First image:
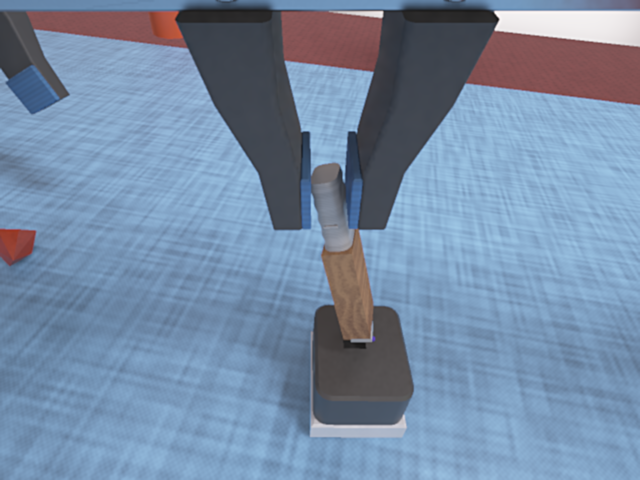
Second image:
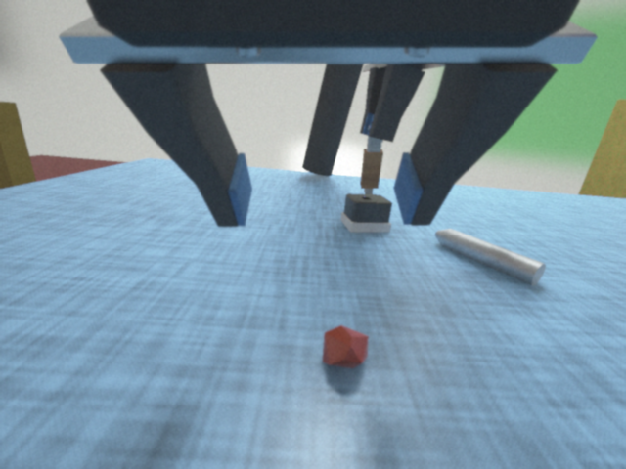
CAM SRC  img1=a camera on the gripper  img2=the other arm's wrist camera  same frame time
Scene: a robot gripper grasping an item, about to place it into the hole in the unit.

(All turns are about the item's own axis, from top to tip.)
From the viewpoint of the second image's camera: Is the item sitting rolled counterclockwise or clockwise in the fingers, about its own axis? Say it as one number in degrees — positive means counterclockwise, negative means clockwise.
-11
